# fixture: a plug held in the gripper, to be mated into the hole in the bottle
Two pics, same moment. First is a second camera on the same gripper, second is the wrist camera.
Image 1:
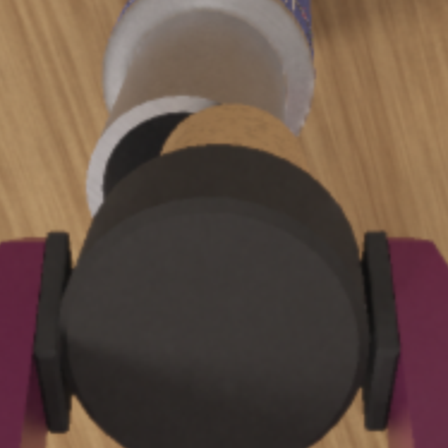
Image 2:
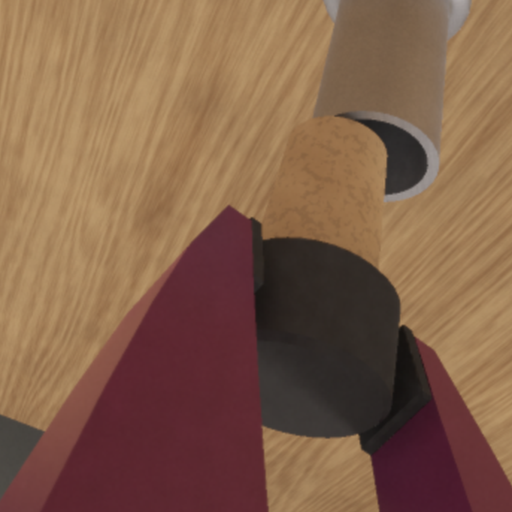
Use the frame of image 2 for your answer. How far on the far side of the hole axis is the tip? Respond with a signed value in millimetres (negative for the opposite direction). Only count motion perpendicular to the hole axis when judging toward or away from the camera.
-1.2
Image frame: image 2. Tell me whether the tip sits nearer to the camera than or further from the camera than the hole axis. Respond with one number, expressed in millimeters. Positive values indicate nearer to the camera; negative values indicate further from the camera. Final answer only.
1.2
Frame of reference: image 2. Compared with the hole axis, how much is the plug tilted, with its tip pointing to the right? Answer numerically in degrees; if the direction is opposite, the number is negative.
0
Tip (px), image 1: (232, 175)
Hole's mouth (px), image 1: (184, 191)
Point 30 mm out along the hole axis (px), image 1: (162, 299)
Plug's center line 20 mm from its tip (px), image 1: (225, 241)
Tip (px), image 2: (336, 151)
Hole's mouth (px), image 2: (371, 158)
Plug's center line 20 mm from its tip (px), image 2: (318, 246)
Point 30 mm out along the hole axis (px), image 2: (348, 309)
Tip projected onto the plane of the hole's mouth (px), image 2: (337, 147)
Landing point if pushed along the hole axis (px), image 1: (233, 172)
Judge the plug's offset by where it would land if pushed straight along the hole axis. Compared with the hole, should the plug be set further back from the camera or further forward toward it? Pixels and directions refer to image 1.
Further back
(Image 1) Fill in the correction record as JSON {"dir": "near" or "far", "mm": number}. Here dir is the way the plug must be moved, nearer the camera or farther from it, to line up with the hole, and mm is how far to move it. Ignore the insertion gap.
{"dir": "far", "mm": 3.3}
